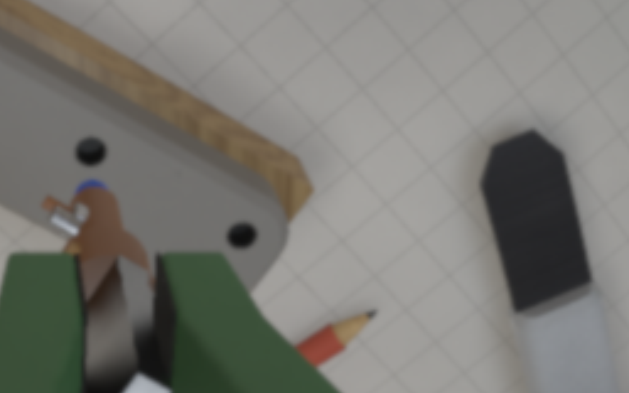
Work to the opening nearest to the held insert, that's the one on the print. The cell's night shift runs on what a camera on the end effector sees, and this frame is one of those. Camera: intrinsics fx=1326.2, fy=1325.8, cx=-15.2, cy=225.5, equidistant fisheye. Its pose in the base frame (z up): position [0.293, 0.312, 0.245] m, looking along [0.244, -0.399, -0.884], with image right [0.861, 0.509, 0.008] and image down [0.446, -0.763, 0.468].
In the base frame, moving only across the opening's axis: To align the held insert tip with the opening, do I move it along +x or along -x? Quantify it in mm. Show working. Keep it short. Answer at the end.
Move right ≈ 1.2 mm, along [0.74, 0.67, 0.00]
Move to the far side ≈ 3.9 mm, along [0.67, -0.74, 0.00]
x: 1.2 × 0.74 + 3.9 × 0.67 = 3.5 mm
=> +x, 3.5 mm
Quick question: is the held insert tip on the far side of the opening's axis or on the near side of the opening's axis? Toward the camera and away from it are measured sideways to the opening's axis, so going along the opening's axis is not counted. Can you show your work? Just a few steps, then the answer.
Tip at (92, 195), opening at (90, 151)
Gap along the axis ≈ 24.7 mm
Pushed straight in, it lands at (80, 133)
Its miss has a component of 19.9 px to the near side
Scale that way ≈ 5.06 px/mm
Offset = 19.9 / 5.06 = 3.9 mm
=> Near side
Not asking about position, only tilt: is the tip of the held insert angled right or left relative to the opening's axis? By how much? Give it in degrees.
0 degrees
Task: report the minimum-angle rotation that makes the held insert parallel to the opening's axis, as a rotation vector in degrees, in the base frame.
[4, 4, 0]
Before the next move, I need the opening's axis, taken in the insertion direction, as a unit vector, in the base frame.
[0.00, 0.00, -1.00]
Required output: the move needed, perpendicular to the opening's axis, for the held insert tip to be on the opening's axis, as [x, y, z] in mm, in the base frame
[3.5, -2.1, 0.0]
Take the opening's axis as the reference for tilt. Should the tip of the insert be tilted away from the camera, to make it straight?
No
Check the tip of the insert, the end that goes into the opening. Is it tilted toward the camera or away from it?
Away from it
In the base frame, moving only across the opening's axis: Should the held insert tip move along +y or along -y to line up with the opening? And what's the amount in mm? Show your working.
Move right ≈ 1.2 mm, along [0.74, 0.67, 0.00]
Move to the far side ≈ 3.9 mm, along [0.67, -0.74, 0.00]
y: 1.2 × 0.67 + 3.9 × -0.74 = -2.1 mm
=> -y, 2.1 mm
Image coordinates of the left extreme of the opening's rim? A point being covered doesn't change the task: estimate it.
(74, 154)
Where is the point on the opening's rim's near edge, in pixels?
(88, 137)
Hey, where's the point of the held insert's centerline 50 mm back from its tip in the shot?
(113, 333)
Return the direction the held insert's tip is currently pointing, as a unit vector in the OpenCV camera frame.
[0.02, -0.37, 0.93]
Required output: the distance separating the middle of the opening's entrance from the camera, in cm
23.9 cm
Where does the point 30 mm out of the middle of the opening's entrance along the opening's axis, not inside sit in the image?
(105, 230)
